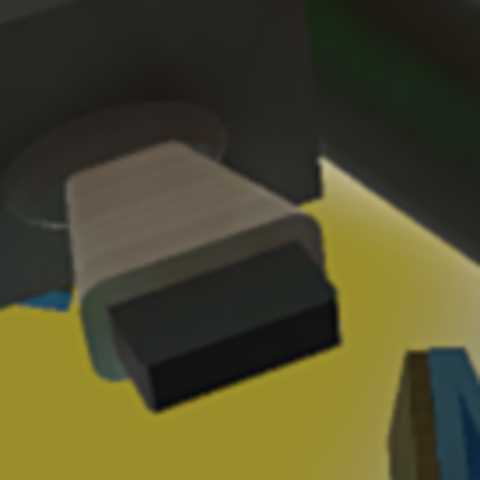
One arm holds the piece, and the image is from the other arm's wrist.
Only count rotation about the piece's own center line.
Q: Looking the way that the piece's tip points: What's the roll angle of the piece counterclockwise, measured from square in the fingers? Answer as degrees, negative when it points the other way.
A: -28.3
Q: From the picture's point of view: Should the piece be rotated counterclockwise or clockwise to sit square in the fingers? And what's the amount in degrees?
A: 28.3° clockwise
